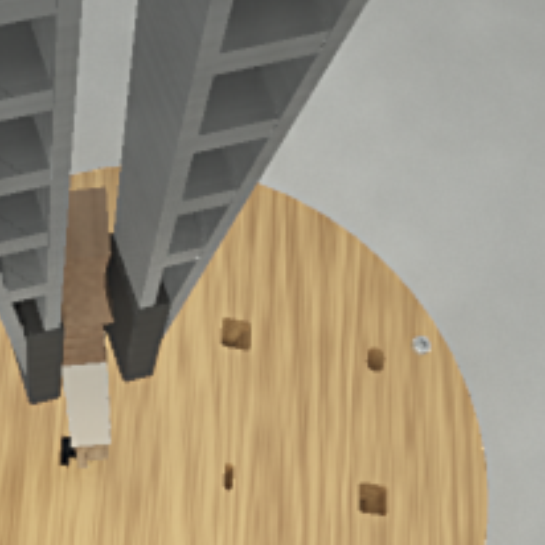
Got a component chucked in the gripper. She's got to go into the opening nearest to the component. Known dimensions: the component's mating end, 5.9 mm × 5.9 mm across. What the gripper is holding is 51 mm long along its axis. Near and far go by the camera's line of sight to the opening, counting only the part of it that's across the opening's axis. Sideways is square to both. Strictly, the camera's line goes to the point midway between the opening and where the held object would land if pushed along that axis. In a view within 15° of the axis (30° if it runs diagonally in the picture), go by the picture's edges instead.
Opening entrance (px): (75, 452)
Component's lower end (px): (93, 455)
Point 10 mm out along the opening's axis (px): (87, 431)
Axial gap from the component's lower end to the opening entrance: 1.6 mm
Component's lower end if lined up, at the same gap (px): (77, 449)
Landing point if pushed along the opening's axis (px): (91, 458)

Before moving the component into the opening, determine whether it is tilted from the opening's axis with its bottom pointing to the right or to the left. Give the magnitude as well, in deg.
Right, 21.0 deg

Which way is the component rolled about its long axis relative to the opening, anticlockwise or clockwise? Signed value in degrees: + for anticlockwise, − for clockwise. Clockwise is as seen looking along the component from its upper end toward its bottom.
5.7

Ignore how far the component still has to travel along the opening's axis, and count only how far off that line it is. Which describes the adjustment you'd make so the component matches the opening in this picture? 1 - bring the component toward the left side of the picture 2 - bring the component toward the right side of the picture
1

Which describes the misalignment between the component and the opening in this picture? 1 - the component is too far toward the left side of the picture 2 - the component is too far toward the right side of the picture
2

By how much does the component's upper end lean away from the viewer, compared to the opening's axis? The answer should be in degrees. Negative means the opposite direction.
5.9

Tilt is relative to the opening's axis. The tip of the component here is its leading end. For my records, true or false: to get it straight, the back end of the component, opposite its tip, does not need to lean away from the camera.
True
